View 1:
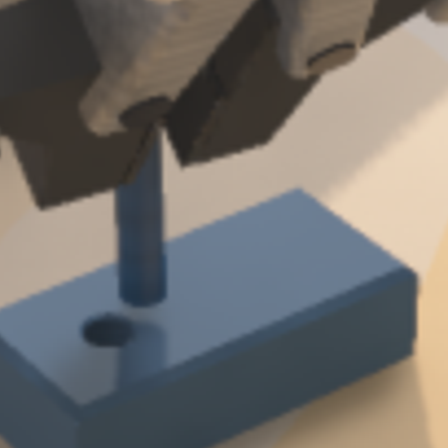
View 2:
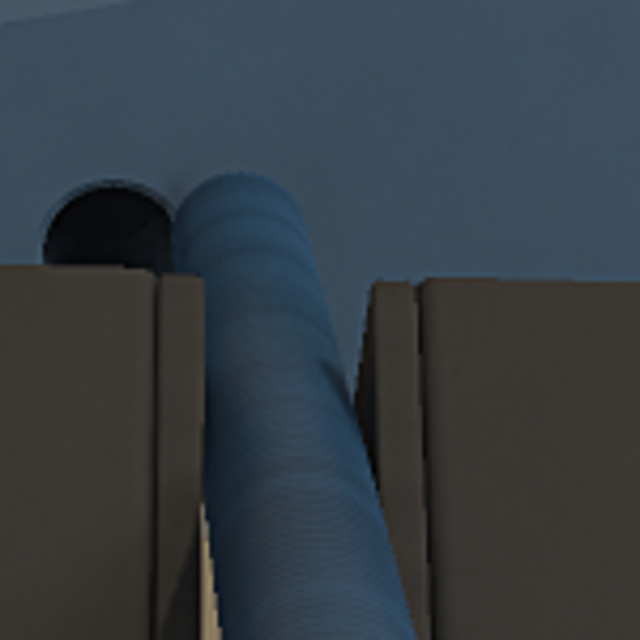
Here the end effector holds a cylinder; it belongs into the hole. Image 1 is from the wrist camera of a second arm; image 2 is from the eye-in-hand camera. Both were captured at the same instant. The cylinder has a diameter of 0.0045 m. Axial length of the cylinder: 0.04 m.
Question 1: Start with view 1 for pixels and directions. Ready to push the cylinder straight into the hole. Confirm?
No. Tilt the cylinder's back end 2° right, pivoting on its tip. Move the cylinder 3 mm left and 3 mm closer to the camera. Then guide it straight in.
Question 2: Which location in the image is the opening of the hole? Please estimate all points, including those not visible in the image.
[108, 330]
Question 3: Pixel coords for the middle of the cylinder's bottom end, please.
[142, 293]
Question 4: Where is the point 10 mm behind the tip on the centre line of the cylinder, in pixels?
[139, 199]
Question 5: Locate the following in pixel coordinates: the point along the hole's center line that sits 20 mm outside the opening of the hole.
[108, 140]
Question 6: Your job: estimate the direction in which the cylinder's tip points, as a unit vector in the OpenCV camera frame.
[0.03, 0.92, 0.39]
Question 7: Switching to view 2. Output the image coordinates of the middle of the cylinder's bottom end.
[238, 237]
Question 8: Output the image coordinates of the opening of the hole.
[112, 256]
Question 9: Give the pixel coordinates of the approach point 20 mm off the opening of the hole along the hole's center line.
[143, 475]
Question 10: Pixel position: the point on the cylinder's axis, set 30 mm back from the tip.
[302, 564]
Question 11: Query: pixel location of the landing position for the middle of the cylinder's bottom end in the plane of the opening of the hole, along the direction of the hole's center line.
[234, 219]
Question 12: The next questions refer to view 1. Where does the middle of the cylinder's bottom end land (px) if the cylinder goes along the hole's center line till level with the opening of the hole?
[142, 311]
